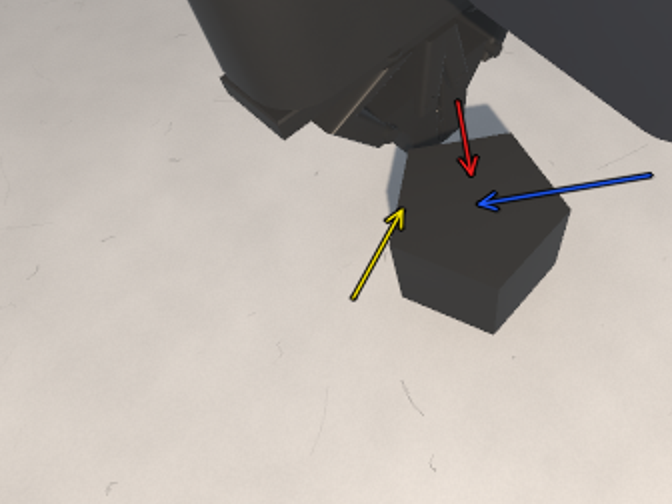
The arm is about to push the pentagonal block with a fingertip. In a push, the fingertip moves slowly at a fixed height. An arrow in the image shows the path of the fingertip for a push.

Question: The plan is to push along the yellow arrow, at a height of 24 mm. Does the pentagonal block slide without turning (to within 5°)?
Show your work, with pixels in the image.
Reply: The push goes from [353, 298] to [401, 210].
In the image, it goes mostly up.
The center of mass is at [475, 231]. Projected to the push's height, it's at [475, 221].
The push's line passes left of the center of mass.
Pushing up, left of the center of mass, turns it clockwise.
Answer: No.
